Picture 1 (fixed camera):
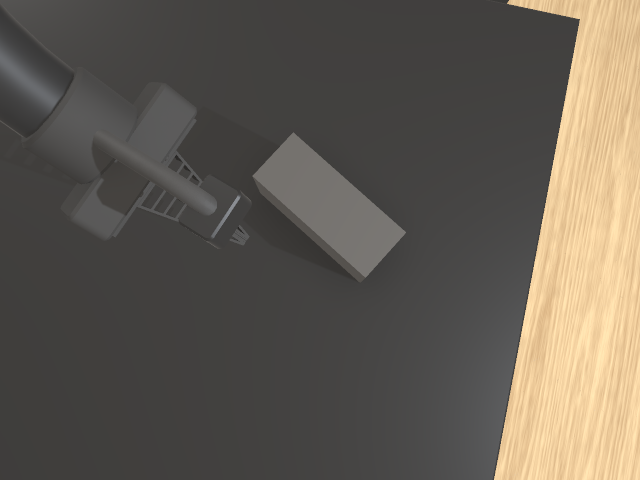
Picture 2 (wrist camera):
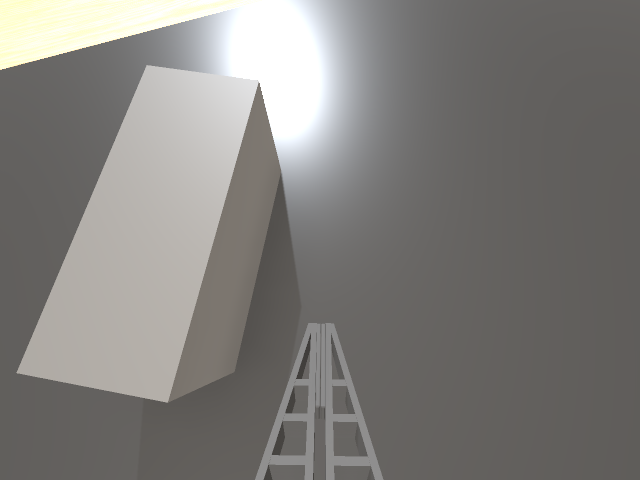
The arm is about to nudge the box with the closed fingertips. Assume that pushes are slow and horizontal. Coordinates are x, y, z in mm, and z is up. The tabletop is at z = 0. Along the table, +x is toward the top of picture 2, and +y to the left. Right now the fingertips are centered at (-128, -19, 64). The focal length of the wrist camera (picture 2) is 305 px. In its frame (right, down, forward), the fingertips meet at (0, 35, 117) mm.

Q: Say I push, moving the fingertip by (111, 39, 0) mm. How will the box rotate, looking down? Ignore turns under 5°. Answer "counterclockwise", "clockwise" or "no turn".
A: counterclockwise
